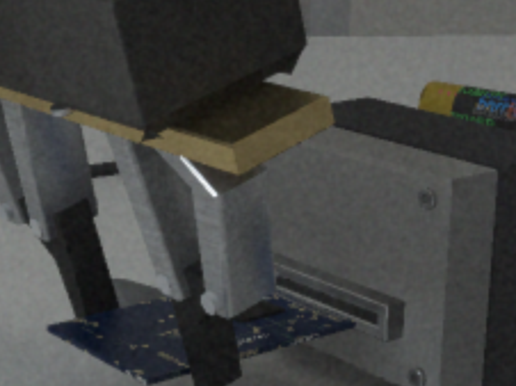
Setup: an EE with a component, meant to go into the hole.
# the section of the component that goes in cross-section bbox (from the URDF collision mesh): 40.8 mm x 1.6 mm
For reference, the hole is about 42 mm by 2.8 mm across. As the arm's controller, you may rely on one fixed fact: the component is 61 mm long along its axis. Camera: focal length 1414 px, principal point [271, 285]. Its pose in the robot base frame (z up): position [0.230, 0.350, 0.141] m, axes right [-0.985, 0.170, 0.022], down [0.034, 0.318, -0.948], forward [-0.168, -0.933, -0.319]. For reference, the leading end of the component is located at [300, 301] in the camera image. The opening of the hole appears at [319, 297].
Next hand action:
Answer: It's lined up and straight, so push it straight in.
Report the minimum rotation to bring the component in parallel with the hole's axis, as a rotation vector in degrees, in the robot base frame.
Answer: [0, 0, 0]
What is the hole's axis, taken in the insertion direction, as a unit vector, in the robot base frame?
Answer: [-0.87, -0.50, 0.00]
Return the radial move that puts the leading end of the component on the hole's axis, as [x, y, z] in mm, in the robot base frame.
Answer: [0.0, 0.0, -0.3]
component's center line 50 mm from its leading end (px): [134, 344]
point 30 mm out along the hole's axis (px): [225, 321]
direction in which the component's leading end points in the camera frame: [0.77, -0.19, 0.61]
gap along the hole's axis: 6.2 mm
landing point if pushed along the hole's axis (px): [319, 296]
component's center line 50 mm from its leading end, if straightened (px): [134, 344]
